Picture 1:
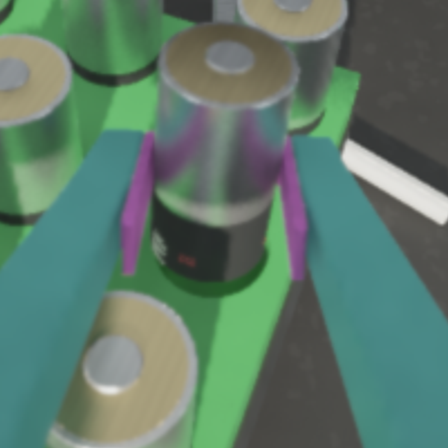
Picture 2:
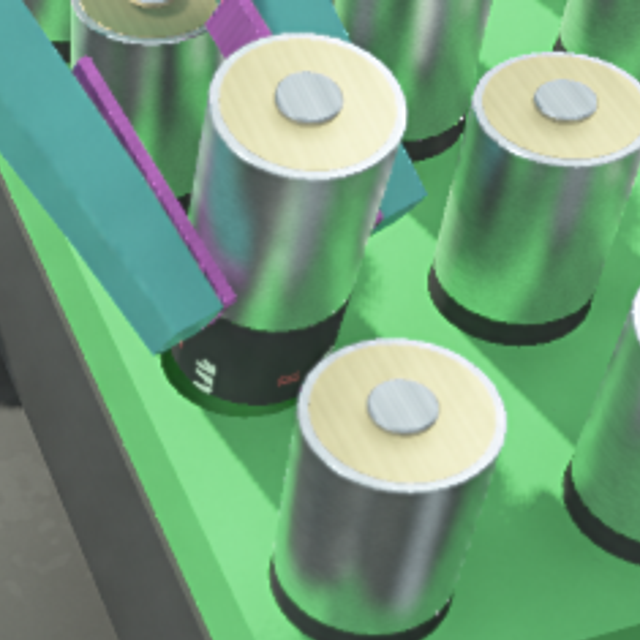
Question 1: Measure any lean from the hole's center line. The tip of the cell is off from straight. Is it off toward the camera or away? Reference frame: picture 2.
away
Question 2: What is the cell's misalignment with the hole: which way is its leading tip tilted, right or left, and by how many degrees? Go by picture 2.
Left, 4 degrees
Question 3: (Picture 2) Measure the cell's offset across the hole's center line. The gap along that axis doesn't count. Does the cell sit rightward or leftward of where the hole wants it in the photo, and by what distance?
Rightward, 1 mm
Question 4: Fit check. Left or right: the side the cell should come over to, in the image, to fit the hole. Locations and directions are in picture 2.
Left
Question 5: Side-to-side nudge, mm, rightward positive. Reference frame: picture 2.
-1 mm
